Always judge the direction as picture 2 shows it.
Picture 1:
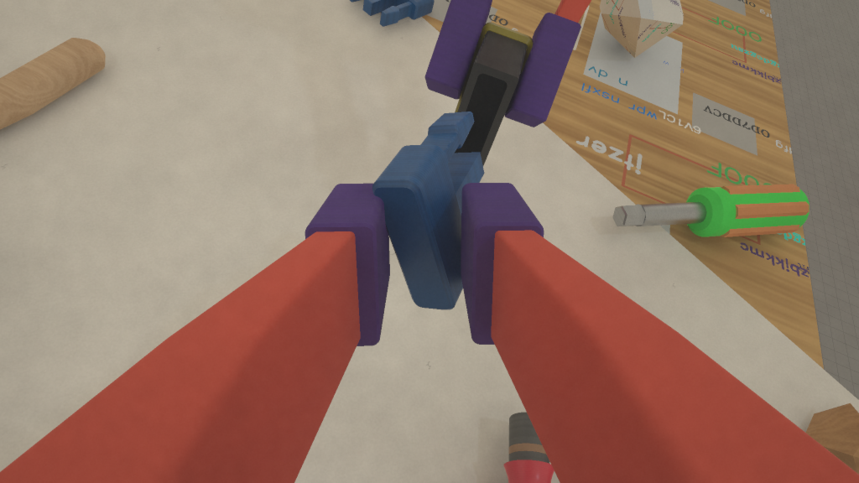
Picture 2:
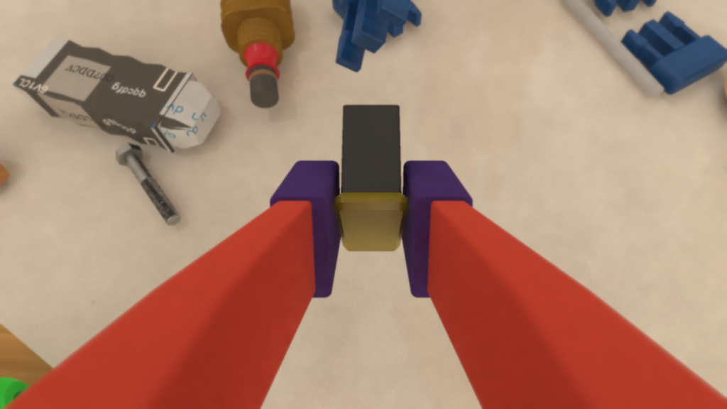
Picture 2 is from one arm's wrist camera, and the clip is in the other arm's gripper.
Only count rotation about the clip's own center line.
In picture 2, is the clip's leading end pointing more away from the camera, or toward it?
Toward
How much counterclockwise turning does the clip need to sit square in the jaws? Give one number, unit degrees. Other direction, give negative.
15
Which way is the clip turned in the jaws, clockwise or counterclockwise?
Clockwise
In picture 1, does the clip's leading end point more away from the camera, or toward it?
Away
